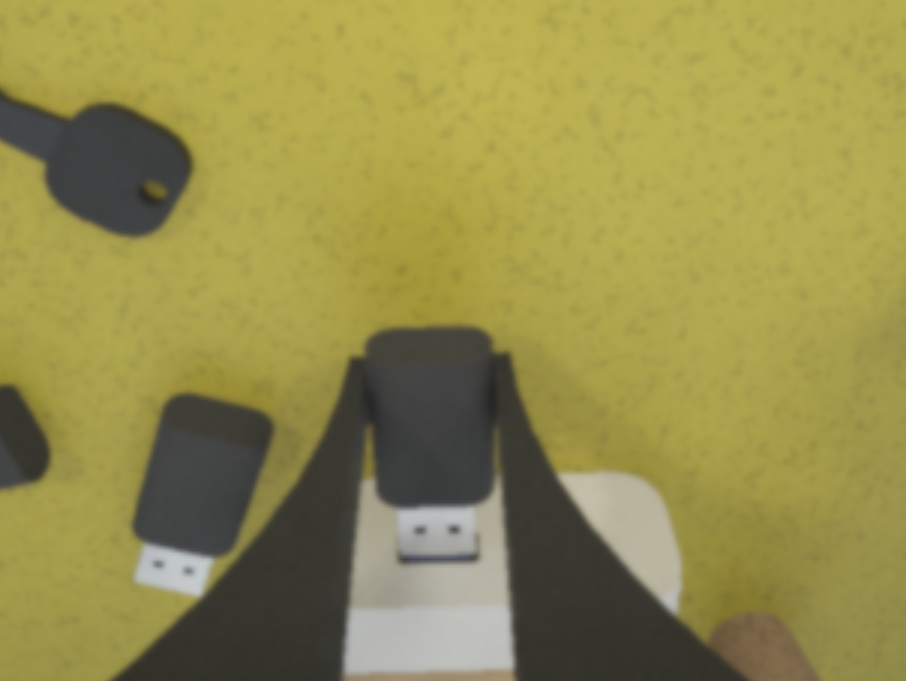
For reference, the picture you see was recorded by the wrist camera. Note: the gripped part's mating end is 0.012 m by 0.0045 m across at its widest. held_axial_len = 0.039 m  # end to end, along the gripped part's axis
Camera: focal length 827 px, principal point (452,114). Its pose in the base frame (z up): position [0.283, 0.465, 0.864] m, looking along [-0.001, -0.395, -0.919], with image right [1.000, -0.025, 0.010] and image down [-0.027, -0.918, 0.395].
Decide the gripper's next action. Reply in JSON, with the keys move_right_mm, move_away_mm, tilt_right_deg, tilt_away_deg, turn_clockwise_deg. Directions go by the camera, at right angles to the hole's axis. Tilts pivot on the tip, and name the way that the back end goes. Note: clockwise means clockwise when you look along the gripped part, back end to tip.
{"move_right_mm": 0.0, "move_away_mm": 0.1, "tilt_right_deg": 0, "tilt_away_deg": 0, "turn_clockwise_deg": 0}
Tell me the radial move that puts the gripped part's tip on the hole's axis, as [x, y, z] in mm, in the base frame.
[0.0, 0.0, -0.1]
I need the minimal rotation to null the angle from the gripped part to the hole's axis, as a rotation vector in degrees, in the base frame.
[0, 0, 0]
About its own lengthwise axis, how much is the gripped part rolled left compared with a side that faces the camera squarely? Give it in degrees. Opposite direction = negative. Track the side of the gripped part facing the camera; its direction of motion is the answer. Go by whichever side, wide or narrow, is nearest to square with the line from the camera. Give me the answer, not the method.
2.8
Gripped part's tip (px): (438,543)
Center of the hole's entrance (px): (438,547)
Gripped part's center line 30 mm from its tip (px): (431,394)
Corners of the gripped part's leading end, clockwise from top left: (401,532), (475,530), (476,554), (400,557)
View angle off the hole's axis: 39.1 degrees
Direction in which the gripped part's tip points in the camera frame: [0.03, 0.92, 0.39]
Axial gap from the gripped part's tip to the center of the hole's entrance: 1 mm
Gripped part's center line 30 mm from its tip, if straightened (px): (431,395)
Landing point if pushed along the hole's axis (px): (438,548)
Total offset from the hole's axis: 0 mm
